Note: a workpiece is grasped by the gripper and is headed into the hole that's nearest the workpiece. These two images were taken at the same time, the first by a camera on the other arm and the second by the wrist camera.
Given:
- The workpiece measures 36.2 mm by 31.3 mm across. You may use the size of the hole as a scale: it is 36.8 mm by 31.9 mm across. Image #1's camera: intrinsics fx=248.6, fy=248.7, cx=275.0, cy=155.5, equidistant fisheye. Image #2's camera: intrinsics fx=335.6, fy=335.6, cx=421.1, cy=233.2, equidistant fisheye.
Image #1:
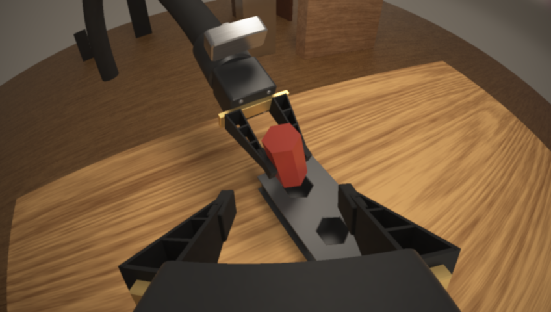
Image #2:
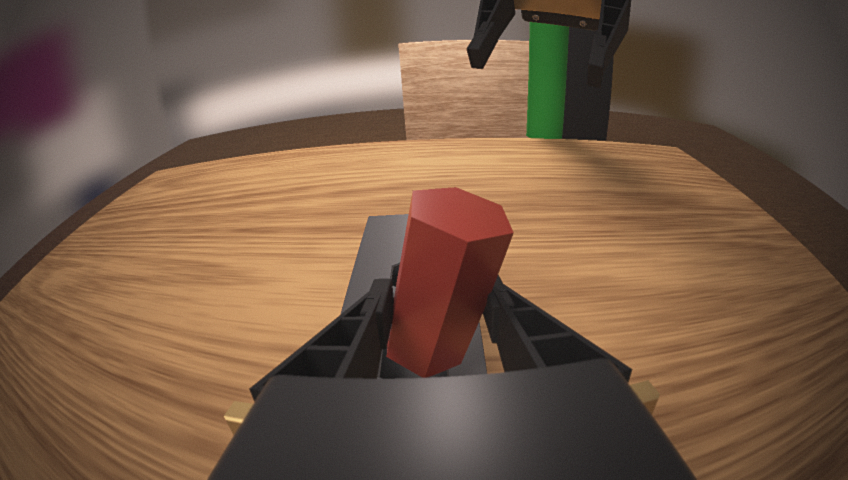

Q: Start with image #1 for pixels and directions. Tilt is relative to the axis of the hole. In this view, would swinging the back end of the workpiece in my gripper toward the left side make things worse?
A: Yes
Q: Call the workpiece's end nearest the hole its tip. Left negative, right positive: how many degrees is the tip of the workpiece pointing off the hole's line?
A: 10°
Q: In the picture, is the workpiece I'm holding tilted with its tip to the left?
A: No
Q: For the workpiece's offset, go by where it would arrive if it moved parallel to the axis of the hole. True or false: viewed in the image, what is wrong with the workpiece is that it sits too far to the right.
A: False
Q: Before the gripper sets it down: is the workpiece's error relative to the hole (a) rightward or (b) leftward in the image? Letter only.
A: b
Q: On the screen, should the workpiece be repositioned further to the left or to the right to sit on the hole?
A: It should be repositioned further to the right.
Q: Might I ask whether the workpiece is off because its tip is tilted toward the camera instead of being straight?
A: No
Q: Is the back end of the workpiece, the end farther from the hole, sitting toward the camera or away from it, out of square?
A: Toward the camera
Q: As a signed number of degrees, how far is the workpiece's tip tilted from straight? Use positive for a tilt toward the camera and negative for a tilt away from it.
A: -9°
